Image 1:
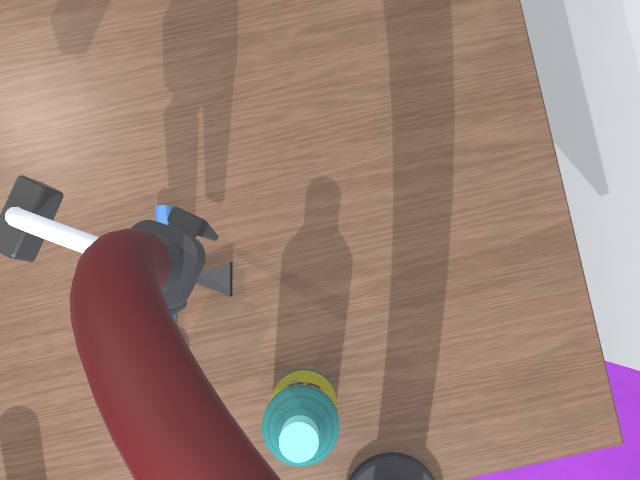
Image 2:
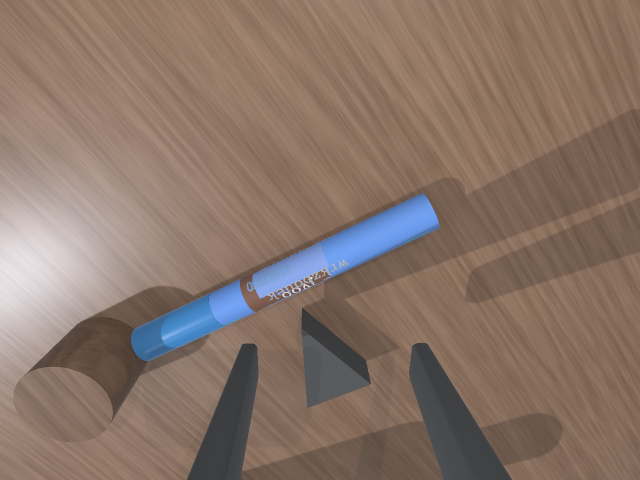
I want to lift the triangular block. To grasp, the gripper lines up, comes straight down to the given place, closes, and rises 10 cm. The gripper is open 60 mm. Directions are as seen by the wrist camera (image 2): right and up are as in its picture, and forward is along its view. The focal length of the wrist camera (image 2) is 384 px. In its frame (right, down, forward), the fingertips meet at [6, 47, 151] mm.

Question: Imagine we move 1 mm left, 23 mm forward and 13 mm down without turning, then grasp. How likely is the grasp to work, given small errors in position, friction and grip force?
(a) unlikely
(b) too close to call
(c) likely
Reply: b
